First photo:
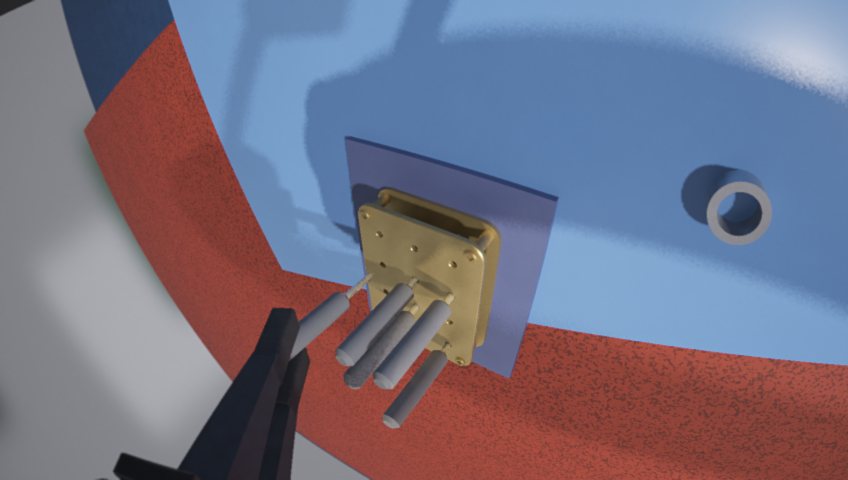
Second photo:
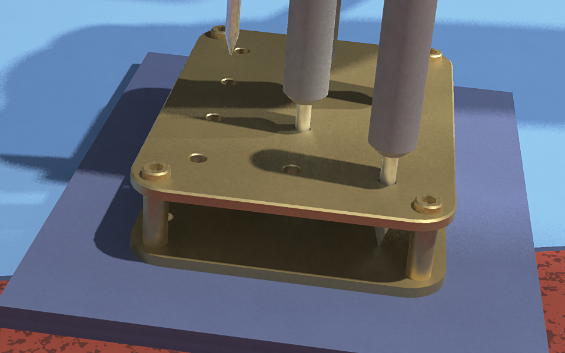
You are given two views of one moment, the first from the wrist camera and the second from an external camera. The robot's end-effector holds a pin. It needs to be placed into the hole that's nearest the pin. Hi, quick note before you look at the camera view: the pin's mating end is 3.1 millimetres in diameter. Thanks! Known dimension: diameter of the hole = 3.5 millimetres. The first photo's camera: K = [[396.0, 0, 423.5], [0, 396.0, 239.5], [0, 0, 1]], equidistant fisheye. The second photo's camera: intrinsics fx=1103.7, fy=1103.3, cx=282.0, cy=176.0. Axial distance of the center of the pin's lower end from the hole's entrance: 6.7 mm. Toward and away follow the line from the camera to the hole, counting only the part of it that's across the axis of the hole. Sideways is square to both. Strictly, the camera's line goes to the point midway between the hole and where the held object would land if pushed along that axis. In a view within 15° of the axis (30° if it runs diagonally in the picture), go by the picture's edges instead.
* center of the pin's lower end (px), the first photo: (374, 273)
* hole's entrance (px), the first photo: (382, 264)
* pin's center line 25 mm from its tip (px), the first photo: (339, 302)
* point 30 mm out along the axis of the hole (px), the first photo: (342, 304)
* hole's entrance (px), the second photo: (229, 81)
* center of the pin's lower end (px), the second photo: (230, 54)
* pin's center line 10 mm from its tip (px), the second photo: (233, 11)
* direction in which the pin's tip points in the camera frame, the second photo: [-0.08, 0.92, 0.39]
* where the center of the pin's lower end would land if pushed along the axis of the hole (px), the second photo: (229, 81)
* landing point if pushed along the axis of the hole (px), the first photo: (382, 264)
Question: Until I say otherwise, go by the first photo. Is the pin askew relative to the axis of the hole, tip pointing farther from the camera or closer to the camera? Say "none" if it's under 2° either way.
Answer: farther
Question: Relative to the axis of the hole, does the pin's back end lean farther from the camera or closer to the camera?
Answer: closer
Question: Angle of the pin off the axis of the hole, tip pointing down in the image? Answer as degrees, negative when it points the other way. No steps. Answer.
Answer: 3
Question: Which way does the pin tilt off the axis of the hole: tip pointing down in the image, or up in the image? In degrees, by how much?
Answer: 3° down
